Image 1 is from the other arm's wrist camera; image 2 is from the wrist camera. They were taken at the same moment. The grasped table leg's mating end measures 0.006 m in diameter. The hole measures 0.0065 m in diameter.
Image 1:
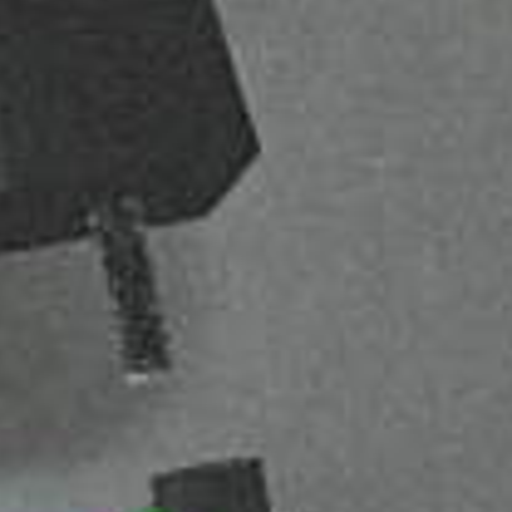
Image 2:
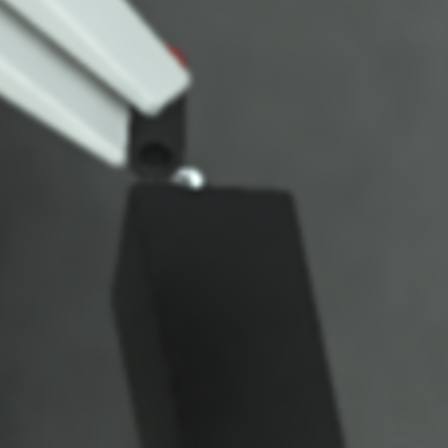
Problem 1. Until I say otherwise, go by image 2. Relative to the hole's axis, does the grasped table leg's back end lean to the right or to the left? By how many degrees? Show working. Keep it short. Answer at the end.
Leading end at (186, 181)
50 mm back along its center line: (226, 378)
If it were straight, that would be at (183, 384)
The difference has a component of 43.0 px to the right
At about 6.5 px/mm, that's 43.0 / 6.5 = 6.6 mm
Its back end leans asin(6.6 / 50) = 8° that way, so its leading end points to the left
Answer: right, 8°

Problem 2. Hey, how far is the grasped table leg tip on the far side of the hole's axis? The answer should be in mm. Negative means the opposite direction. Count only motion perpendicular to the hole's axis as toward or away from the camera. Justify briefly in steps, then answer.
Image 2: leading end at (186, 181), hole at (155, 158)
Image 1: leading end at (152, 379), hole at (205, 467)
Let g be the gap along the axis, d the offset away from image 2's camera, and s the offset to the right in image 2
s ≈ 6.1 mm
In image 2 it looks 4.1 mm out along the axis: 0.61 g + 0.79 d - 0.02 s = 4.1
In image 1 it looks 10.1 mm out along the axis: 1.0 g + 0.03 d + 0.07 s = 10.1
Solving: g = 9.7 mm, d = -2.2 mm
Answer: -2.2

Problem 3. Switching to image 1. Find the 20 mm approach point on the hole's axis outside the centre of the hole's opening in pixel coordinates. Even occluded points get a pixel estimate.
(174, 275)

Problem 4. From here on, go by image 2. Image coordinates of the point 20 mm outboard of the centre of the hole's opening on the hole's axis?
(151, 224)

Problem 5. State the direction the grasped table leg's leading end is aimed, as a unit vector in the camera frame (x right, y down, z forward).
[-0.20, -0.65, 0.73]

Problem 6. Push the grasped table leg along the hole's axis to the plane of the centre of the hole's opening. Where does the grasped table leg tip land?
(186, 150)

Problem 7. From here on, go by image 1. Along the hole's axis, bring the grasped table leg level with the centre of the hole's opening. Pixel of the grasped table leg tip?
(166, 471)
